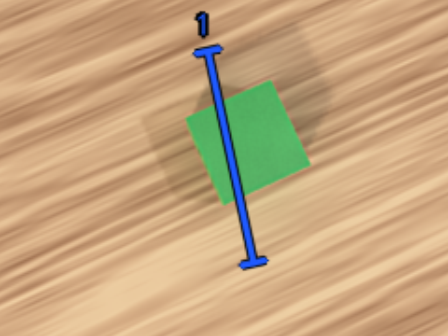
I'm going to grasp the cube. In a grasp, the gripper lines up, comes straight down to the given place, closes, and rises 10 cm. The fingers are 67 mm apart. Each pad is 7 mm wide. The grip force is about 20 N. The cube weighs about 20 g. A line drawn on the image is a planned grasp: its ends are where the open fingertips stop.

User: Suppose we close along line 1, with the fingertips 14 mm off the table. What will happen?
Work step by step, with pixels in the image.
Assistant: Open fingertips: [207, 51] and [253, 262]
Way in: clear.
The fingers overlap it by 14 mm from their tips.
Width at the pads: 29 mm
Once gripped, the pads press on it about 10° from head-on.
Weight: about 20 g
Center of mass: [245, 144], 5 mm horizontally from the middle of where it's gripped
The pads can hold that.
Answer: It's held firmly, and lifts cleanly.
